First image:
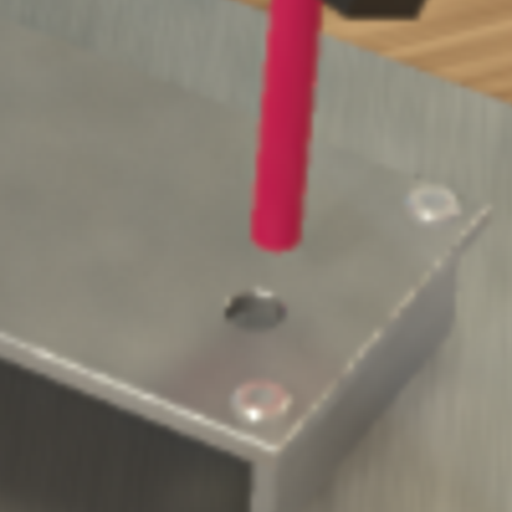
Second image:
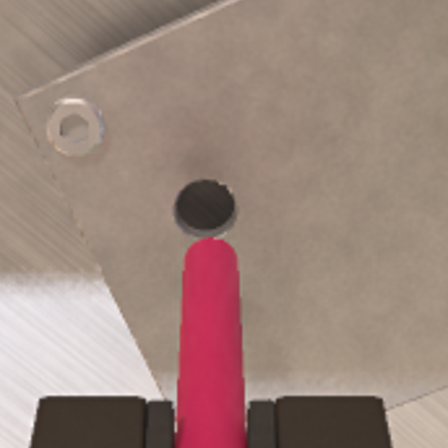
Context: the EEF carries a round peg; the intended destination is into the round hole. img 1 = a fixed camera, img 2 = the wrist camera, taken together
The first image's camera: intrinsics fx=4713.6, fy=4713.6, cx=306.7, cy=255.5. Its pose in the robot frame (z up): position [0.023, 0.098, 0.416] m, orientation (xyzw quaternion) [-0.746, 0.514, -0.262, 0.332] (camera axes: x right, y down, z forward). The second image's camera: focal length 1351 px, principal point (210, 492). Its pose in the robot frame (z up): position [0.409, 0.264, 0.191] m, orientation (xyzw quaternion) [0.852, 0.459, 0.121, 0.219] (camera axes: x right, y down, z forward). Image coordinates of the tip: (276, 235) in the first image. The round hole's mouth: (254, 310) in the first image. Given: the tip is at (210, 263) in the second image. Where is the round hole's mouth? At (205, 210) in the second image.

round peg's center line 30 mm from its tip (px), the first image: (293, 43)
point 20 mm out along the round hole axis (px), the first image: (261, 187)
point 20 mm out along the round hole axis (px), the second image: (205, 265)
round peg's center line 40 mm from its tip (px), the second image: (210, 423)
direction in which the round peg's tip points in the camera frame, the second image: [0.00, -0.51, 0.86]
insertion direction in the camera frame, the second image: [0.00, -0.49, 0.87]
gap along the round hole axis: 10.3 mm
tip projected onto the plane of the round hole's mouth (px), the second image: (210, 235)
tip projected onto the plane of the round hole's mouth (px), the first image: (272, 298)
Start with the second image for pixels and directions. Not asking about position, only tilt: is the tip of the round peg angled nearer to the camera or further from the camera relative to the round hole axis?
nearer
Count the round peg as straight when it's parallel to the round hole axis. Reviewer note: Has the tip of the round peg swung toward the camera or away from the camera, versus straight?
The tip has swung 2° toward the camera.
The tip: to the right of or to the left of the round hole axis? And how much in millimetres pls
right, 0.6 mm
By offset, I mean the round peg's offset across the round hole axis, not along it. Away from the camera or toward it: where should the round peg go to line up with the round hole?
Toward it
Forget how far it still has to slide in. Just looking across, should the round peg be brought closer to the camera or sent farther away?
closer
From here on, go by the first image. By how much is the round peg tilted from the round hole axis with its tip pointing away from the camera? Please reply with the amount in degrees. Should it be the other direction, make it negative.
-1
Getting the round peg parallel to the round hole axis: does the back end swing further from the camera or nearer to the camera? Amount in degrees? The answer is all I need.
nearer, 1°
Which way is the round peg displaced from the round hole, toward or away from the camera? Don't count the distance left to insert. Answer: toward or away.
away
